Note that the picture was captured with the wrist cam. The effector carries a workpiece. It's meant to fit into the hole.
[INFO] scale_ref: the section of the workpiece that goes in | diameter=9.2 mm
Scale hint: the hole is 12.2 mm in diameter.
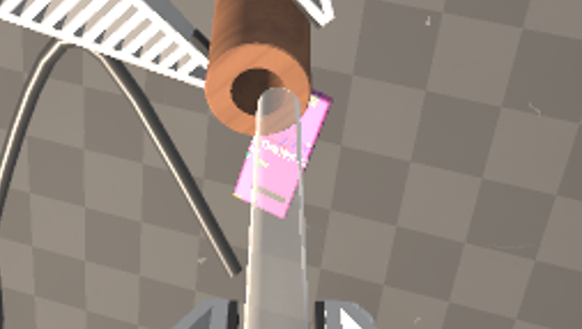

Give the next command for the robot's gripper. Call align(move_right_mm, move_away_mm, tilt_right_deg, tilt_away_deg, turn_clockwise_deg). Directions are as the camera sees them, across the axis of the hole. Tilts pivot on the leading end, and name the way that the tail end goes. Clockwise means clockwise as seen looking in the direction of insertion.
align(-4.6, 0.7, 0, 11, 0)

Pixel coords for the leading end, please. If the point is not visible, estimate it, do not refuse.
(278, 105)

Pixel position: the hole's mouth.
(258, 92)

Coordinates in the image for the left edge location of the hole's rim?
(230, 91)

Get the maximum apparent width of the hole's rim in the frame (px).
55

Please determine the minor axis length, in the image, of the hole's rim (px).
48

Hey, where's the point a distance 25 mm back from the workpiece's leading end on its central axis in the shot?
(278, 159)

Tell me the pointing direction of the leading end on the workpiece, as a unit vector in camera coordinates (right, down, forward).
[0.00, -0.62, 0.79]

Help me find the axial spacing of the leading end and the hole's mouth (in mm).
5.7

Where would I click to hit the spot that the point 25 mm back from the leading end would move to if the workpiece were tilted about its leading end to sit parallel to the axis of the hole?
(277, 179)

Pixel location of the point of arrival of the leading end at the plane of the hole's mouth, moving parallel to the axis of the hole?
(279, 90)
